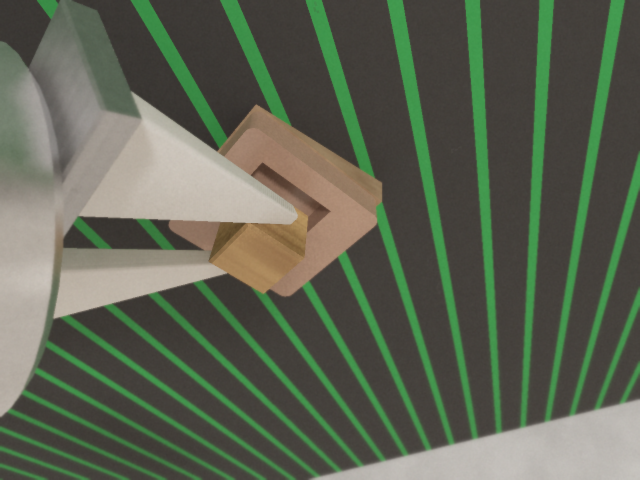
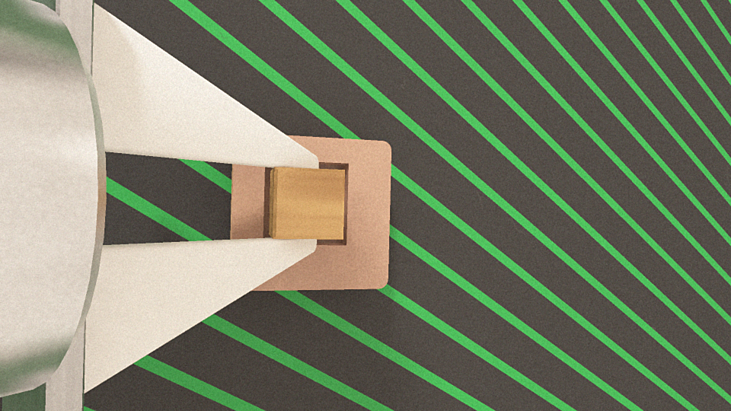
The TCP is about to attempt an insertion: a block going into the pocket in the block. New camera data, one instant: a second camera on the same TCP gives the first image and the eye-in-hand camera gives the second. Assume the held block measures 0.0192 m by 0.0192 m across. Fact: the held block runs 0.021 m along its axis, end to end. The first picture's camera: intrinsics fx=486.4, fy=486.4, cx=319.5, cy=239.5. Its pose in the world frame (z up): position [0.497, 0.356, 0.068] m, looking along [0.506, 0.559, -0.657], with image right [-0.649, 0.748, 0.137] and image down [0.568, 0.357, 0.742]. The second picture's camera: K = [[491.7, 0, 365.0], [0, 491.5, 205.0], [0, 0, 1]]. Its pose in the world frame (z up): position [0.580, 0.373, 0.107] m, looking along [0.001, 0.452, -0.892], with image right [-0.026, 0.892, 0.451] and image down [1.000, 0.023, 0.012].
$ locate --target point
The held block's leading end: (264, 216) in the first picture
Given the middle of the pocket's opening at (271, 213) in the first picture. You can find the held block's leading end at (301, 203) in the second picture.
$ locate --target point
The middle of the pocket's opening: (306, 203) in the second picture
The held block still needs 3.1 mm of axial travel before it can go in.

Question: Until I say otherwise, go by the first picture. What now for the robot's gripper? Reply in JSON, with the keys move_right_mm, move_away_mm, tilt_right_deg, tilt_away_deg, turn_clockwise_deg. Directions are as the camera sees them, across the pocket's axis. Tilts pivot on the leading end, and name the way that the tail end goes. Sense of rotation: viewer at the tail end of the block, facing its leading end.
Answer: {"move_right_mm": 1.9, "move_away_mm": 0.9, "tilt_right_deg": 0, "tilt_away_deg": 0, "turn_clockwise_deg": 0}

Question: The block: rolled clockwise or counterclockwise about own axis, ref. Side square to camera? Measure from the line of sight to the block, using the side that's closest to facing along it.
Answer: clockwise

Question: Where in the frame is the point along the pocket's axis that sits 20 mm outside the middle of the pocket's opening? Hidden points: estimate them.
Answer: (263, 256)

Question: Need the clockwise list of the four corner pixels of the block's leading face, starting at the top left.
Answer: (258, 182), (304, 214), (270, 246), (225, 218)

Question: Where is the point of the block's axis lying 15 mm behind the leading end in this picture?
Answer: (258, 248)

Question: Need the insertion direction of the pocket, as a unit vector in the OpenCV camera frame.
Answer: [0.03, -0.64, 0.77]

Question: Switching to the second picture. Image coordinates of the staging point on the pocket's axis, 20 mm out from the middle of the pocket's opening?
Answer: (315, 203)

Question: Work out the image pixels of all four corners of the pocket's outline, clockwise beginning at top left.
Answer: (265, 159), (348, 163), (346, 245), (262, 244)

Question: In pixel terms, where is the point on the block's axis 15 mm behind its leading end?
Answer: (307, 203)

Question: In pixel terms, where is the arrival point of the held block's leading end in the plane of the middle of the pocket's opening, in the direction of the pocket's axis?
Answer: (299, 203)

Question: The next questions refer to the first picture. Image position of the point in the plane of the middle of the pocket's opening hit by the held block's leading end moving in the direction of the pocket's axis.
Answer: (265, 210)

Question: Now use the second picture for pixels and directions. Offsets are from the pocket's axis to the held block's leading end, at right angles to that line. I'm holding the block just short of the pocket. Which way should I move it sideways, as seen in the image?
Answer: Right.

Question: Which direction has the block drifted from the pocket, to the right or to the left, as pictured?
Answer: It has drifted to the left.
